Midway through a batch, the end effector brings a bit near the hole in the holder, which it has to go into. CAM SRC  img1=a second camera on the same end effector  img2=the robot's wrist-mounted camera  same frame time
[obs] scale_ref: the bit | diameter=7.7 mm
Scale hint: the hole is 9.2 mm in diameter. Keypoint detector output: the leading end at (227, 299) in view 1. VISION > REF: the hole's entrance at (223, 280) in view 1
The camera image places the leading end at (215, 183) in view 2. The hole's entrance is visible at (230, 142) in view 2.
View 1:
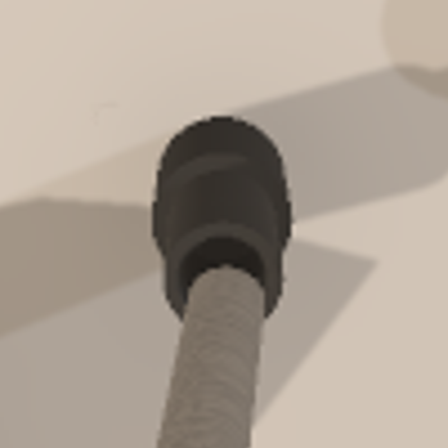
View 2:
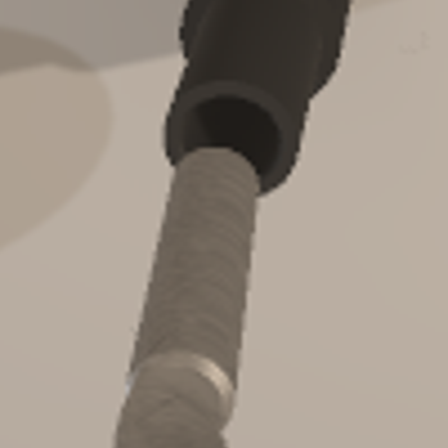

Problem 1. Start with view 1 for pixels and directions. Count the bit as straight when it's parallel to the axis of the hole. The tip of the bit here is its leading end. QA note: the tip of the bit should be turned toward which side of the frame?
Left

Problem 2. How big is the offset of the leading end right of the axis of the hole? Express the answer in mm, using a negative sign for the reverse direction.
0

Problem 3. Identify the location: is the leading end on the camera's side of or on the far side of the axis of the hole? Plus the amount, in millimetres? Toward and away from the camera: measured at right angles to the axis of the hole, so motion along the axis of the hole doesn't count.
0 mm

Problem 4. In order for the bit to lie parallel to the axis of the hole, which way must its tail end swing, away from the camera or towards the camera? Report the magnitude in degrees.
6 deg towards

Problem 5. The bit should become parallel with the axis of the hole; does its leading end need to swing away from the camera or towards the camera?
Away
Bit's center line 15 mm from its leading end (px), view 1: (215, 370)
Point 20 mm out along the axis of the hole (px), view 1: (225, 350)
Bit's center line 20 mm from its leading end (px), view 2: (197, 291)
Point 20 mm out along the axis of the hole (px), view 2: (195, 262)
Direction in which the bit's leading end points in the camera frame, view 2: [0.02, -0.44, 0.90]
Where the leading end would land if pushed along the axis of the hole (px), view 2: (227, 145)
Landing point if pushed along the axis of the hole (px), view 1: (226, 277)
